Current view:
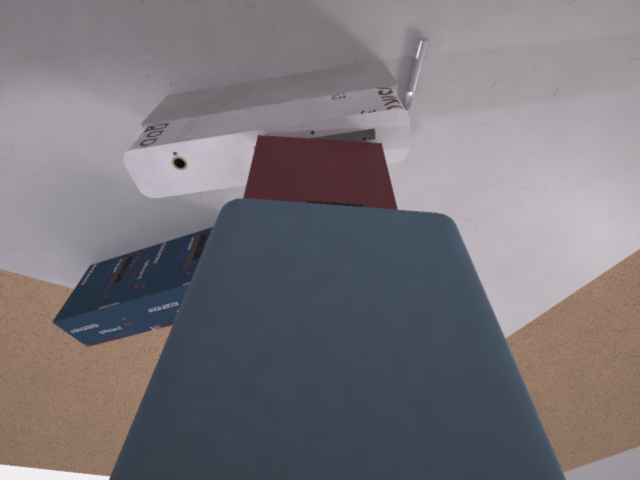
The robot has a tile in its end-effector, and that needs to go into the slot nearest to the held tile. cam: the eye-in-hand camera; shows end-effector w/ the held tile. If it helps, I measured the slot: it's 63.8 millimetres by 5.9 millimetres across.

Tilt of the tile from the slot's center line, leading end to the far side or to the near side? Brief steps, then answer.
Leading end at (320, 143)
30 mm back along its center line: (320, 178)
If it were straight, that would be at (322, 172)
The difference has a component of 5.6 px to the far side
At about 1.94 px/mm, that's 5.6 / 1.94 = 2.9 mm
Its back end leans asin(2.9 / 30) = 6° that way, so its leading end points to the near side
Answer: near side
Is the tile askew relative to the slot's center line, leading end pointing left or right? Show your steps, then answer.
Leading end at (320, 143)
30 mm back along its center line: (320, 178)
If it were straight, that would be at (322, 172)
The difference has a component of 2.0 px left
At about 2.2 px/mm, that's 2.0 / 2.2 = 0.9 mm
Its back end leans asin(0.9 / 30) = 2° that way, so its leading end points right
Answer: right
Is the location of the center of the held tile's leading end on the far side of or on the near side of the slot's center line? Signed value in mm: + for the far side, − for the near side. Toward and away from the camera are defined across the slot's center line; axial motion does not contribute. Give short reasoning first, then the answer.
Leading end at (320, 143), slot at (314, 142)
Gap along the axis ≈ 2.2 mm
Pushed straight in, it lands at (319, 141)
Its miss has a component of 0.7 px to the near side
Scale that way ≈ 1.8 px/mm
Offset = 0.7 / 1.8 = 0.4 mm
Answer: -0.4
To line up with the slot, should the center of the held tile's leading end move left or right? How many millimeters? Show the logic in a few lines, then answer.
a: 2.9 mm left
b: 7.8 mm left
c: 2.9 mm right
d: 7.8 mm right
Leading end at (320, 143), slot at (314, 142)
Gap along the axis ≈ 2.2 mm
Pushed straight in, it lands at (319, 141)
Its miss has a component of 5.6 px right
Scale that way ≈ 1.91 px/mm
Offset = 5.6 / 1.91 = 2.9 mm
Answer: a
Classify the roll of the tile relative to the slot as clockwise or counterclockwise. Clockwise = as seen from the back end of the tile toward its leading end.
clockwise
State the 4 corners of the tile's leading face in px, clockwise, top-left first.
(257, 134), (381, 142), (379, 152), (258, 144)
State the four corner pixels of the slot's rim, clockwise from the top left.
(253, 146), (375, 128), (375, 139), (256, 156)
